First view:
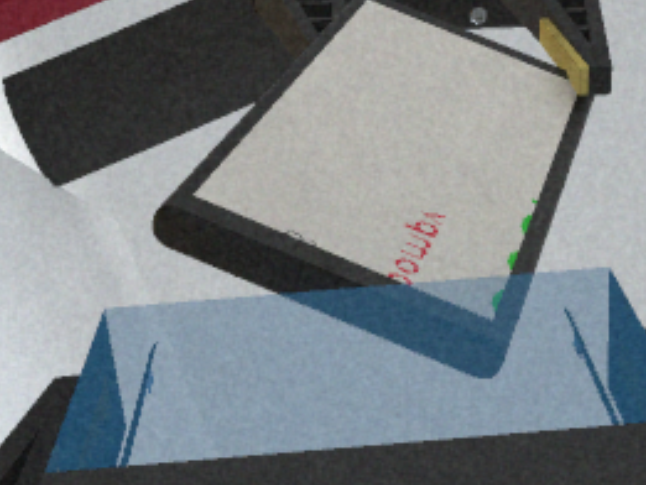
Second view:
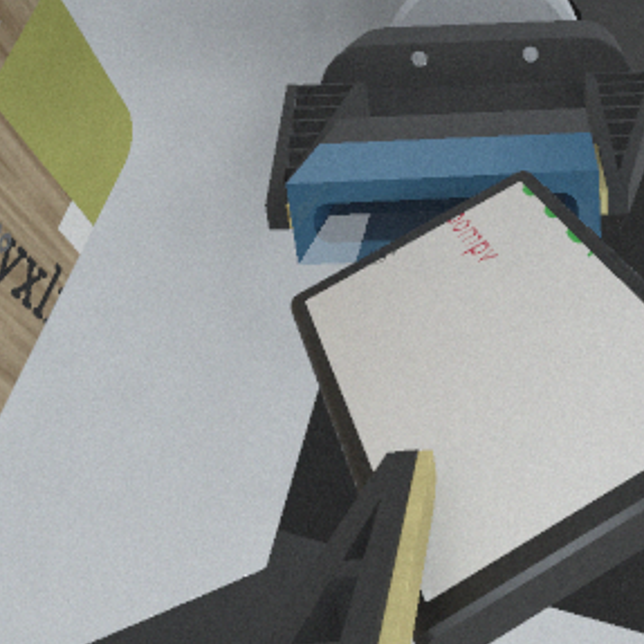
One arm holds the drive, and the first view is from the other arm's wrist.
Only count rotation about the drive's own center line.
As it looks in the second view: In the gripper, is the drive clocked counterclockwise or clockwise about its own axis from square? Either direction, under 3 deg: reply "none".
counterclockwise
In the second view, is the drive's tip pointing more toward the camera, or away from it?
away
